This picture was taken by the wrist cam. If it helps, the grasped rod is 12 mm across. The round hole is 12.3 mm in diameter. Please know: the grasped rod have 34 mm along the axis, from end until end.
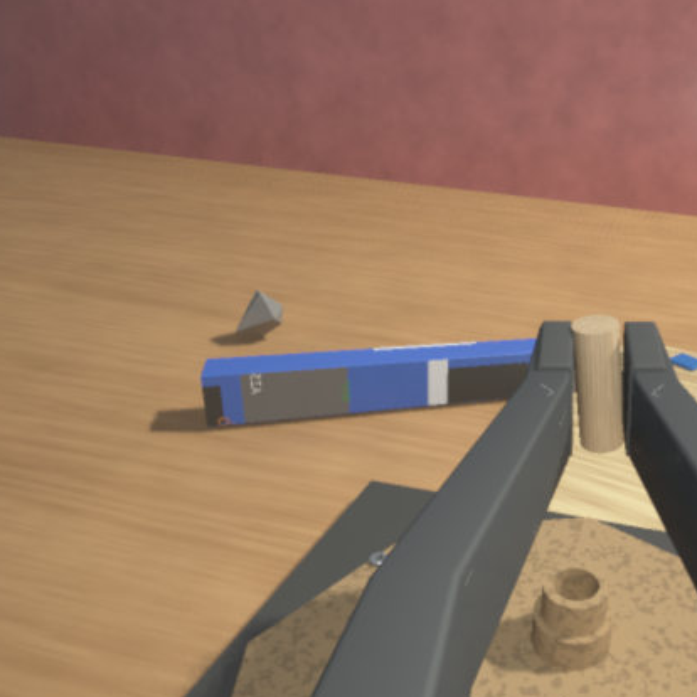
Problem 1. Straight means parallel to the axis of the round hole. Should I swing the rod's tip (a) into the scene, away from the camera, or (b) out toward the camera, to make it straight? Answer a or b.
b
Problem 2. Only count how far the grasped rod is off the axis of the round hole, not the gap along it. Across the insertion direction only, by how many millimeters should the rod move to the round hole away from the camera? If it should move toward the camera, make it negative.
-17 mm
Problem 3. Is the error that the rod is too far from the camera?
Yes
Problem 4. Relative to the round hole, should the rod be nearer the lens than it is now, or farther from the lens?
Nearer
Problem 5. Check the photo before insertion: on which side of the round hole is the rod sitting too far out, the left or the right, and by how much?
The right, 3 mm
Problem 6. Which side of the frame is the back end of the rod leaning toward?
Left
